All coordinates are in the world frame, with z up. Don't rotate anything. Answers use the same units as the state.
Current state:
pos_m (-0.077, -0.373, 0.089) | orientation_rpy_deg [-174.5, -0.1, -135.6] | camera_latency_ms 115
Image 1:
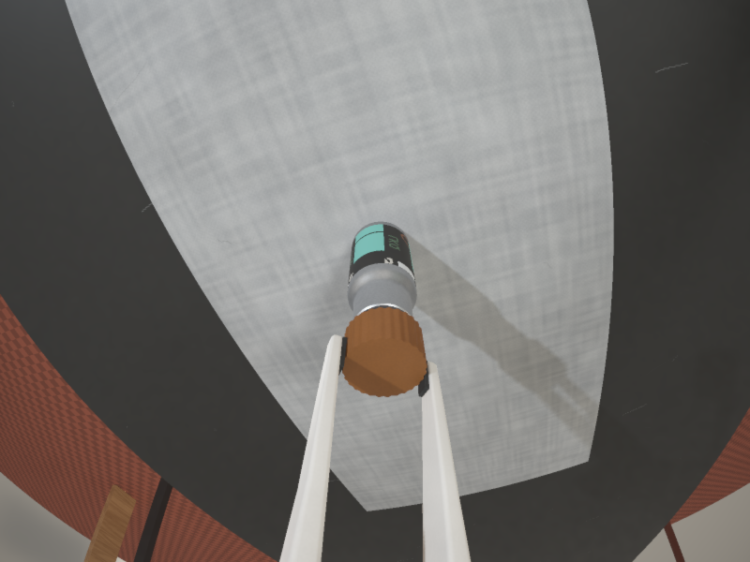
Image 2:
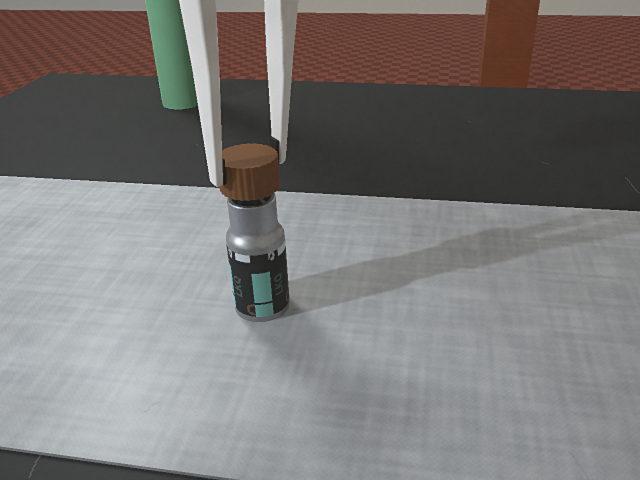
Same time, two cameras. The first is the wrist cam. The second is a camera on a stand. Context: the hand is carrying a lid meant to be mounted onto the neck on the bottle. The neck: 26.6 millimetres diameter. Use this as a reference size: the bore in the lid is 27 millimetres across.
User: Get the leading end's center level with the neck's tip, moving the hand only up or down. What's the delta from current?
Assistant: (0.000, 0.000, -0.006)
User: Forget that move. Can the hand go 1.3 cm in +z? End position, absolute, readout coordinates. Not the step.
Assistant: (-0.077, -0.373, 0.102)
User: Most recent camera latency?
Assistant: 115 ms
